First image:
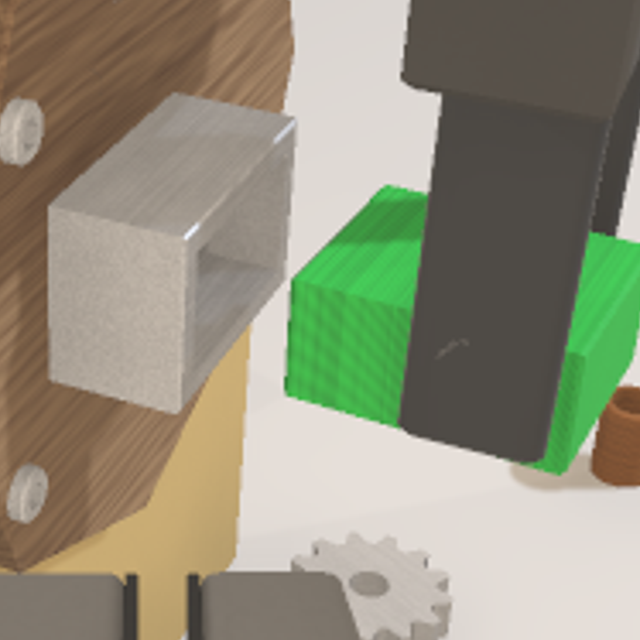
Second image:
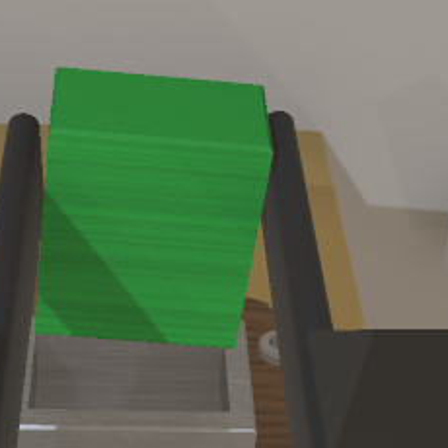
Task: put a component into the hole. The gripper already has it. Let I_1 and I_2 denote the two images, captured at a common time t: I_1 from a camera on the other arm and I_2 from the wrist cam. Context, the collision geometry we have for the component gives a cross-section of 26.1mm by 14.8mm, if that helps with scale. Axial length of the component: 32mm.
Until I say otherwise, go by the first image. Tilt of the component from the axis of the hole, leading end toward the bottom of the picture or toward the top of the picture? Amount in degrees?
up, 1.2 deg
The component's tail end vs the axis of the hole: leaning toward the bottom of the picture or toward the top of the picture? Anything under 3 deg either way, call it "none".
none
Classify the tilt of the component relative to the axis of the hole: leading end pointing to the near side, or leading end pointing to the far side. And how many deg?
far side, 4.1 deg
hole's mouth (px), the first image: (240, 261)
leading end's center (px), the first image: (333, 286)
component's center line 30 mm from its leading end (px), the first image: (592, 353)
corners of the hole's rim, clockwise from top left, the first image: (286, 154), (278, 269), (192, 376), (197, 252)
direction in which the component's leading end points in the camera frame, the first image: [-0.87, -0.27, 0.41]
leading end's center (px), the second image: (135, 306)
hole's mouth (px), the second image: (129, 369)
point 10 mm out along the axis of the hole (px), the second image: (131, 315)
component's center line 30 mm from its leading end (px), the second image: (159, 119)
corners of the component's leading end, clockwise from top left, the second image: (45, 266), (224, 280), (230, 348), (38, 334)
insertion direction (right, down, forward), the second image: [-0.03, 0.82, 0.57]
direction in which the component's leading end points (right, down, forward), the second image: [-0.11, 0.81, 0.58]
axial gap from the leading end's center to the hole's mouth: 12 mm
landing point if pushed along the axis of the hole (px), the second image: (133, 369)
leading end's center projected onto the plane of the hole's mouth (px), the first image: (239, 263)
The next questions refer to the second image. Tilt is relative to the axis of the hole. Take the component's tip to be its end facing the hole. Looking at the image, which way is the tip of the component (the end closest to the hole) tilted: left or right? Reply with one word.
left
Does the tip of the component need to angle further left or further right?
Further right
